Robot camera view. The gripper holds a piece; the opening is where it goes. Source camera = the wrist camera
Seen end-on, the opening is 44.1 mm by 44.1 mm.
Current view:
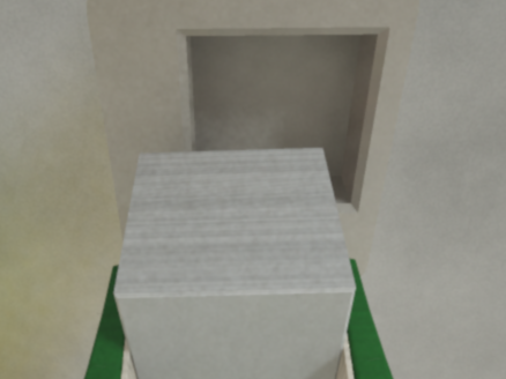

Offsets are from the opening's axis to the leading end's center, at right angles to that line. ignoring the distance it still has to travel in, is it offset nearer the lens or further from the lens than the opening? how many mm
further from the lens, 16.6 mm
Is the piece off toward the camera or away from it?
away
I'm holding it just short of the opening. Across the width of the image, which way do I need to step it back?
To the right.
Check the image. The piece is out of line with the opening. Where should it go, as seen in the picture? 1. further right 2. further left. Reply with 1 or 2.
1
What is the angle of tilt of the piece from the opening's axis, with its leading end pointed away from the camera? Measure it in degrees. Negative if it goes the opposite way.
-7.0
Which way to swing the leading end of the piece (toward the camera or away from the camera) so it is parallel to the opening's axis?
away
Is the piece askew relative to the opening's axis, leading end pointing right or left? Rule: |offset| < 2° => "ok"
ok
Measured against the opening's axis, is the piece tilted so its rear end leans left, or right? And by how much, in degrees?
left, 0.6°
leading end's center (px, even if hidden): (232, 220)
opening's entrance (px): (277, 131)
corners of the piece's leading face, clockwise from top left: (142, 154), (319, 148), (305, 275), (163, 278)
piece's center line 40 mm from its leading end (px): (235, 343)
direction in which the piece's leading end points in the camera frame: [-0.01, -0.74, 0.68]
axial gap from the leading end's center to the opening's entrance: 13.4 mm
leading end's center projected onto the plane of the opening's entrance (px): (232, 195)
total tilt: 7.0°
